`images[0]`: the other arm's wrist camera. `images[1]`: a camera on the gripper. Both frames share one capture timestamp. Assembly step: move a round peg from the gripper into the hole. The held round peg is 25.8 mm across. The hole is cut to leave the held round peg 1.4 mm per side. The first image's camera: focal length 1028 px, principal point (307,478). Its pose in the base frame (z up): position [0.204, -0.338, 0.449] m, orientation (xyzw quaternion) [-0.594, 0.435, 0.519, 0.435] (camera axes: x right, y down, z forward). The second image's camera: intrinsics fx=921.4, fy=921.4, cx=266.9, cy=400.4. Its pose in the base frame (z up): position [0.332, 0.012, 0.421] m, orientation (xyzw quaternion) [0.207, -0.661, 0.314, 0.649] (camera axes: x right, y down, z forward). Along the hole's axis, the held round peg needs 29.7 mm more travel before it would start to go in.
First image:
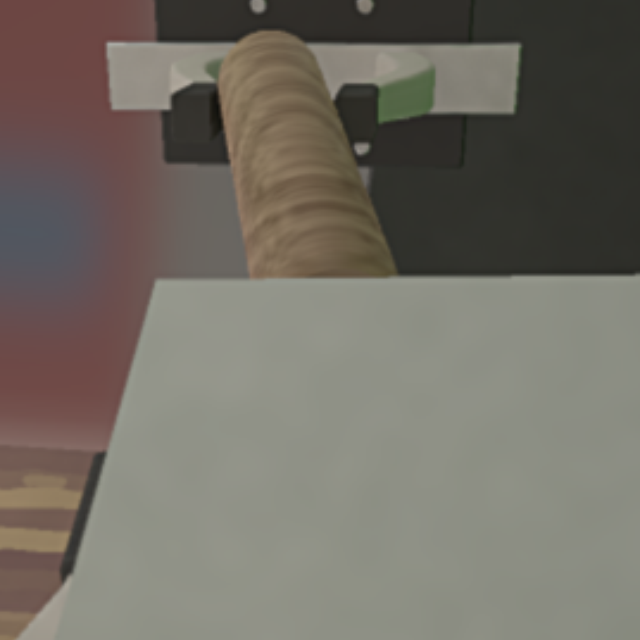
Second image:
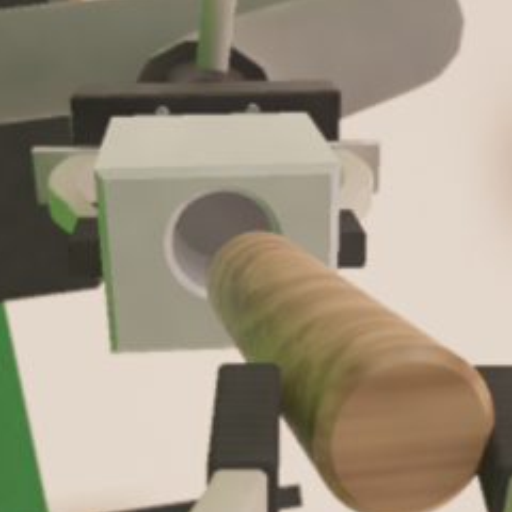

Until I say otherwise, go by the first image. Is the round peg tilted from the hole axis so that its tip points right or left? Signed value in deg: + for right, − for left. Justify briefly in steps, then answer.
Tip at (335,324)
50 mm back along its center line: (299,191)
If it were straight, that would be at (326,223)
The difference has a component of 23.2 px left
At about 4.81 px/mm, that's 23.2 / 4.81 = 4.8 mm
Its rear end leans asin(4.8 / 50) = 6° that way, so its tip points right
Final answer: 6
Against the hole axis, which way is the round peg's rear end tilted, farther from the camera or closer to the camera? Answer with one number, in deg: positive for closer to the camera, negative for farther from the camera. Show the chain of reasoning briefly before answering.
Tip at (335,324)
50 mm back along its center line: (299,191)
If it were straight, that would be at (326,223)
The difference has a component of 37.3 px closer to the camera
At about 4.71 px/mm, that's 37.3 / 4.71 = 7.9 mm
Its rear end leans asin(7.9 / 50) = 9° that way, so its tip points farther from the camera
Final answer: 9
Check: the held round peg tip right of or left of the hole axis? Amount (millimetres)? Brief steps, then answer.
Tip at (335,324), hole at (389,407)
Gap along the axis ≈ 29.7 mm
Pushed straight in, it lands at (342,412)
Its miss has a component of 47.2 px left
Scale that way ≈ 6.89 px/mm
Offset = 47.2 / 6.89 = 6.9 mm
Final answer: 6.9 mm left
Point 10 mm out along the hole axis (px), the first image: (384,375)
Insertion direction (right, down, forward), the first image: [0.01, 0.55, -0.83]
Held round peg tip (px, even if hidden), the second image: (257,283)
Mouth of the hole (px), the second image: (224,244)
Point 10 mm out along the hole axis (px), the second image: (225,256)
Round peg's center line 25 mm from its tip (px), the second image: (278,304)
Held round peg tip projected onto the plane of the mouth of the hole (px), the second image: (249,246)
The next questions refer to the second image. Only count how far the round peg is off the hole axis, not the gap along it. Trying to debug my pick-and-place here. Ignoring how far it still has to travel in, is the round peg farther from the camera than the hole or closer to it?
Farther
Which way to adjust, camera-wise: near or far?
Near.
